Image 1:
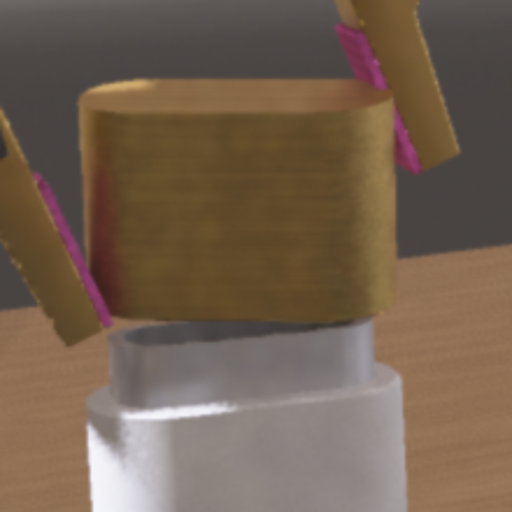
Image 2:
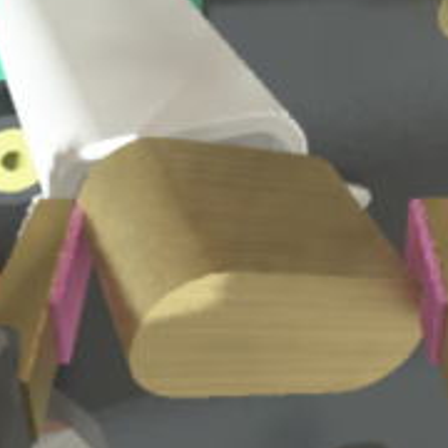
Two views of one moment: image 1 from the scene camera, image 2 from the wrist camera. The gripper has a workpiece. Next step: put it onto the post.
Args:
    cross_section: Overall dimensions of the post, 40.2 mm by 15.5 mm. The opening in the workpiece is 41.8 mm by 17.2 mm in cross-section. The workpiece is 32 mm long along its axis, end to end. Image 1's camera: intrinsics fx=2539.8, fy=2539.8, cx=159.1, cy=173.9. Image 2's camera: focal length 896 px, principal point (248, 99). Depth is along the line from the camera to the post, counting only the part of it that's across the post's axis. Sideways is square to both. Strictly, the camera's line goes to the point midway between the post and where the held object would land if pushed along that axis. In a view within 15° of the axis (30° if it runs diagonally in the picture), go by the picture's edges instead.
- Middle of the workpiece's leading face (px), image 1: (241, 299)
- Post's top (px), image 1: (240, 327)
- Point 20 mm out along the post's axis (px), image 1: (233, 195)
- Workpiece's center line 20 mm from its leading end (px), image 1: (237, 171)
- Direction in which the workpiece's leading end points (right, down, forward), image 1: [0.04, 0.97, 0.25]
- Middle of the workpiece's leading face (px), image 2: (215, 199)
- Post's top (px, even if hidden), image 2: (202, 211)
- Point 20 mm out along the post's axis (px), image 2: (243, 282)
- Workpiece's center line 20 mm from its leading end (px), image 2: (260, 280)
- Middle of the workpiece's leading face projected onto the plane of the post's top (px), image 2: (209, 189)
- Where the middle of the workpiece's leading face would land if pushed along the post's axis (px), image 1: (243, 320)
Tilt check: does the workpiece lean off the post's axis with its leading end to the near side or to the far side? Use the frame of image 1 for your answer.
Far side
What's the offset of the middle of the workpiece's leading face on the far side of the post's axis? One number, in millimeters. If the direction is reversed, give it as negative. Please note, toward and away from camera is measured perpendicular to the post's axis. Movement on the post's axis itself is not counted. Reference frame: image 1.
4.2
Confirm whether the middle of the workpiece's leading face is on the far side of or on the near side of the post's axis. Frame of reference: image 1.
Far side
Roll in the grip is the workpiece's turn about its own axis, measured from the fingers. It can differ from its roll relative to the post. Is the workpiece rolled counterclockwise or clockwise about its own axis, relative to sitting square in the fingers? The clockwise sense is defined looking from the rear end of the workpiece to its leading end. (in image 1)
Clockwise
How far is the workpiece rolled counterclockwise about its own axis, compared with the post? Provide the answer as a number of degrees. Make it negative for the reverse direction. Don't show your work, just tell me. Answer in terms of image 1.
-21
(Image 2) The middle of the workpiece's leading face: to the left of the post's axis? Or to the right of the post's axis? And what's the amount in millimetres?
2.9 mm right
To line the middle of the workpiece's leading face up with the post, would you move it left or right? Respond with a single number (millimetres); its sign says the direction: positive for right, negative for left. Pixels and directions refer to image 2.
-2.9
